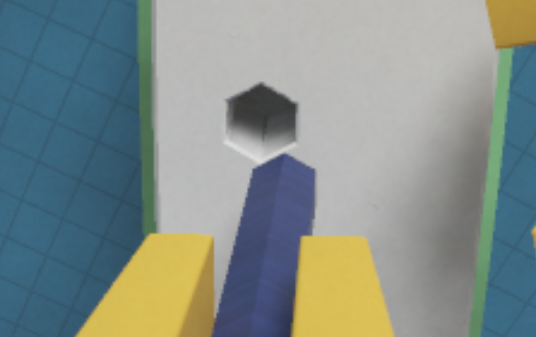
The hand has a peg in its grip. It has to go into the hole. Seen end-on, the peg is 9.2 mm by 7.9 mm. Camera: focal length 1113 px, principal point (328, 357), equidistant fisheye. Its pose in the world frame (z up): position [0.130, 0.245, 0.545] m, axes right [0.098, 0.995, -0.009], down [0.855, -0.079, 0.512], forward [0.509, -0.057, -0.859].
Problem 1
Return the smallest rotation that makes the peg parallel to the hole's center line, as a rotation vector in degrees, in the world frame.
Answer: [-2, -1, 0]
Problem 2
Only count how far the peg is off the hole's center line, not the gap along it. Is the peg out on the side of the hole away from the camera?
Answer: Yes
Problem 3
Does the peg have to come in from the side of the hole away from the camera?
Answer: Yes
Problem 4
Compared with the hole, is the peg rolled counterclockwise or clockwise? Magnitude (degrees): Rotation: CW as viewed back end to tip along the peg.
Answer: 1 deg counterclockwise
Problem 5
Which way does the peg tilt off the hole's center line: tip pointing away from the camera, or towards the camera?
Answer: towards
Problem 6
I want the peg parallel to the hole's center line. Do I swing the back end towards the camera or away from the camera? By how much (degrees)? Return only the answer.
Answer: 2 deg towards
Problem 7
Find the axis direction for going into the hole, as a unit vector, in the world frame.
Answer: [0.00, 0.00, -1.00]
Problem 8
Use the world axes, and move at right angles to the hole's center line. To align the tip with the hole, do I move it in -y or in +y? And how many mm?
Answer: 2.5 mm -y
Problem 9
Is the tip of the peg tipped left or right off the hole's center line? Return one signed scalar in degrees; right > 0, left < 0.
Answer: 1
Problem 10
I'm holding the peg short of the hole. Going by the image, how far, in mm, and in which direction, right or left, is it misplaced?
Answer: 4.2 mm, right
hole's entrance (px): (260, 123)
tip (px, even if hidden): (285, 184)
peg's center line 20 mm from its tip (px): (271, 256)
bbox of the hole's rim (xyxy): [226, 86, 296, 158]
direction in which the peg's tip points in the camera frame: [0.04, -0.54, 0.84]
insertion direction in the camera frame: [0.01, -0.51, 0.86]
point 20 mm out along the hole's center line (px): (249, 180)
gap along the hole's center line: 4.6 mm
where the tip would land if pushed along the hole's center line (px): (286, 171)
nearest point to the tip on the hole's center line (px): (258, 134)
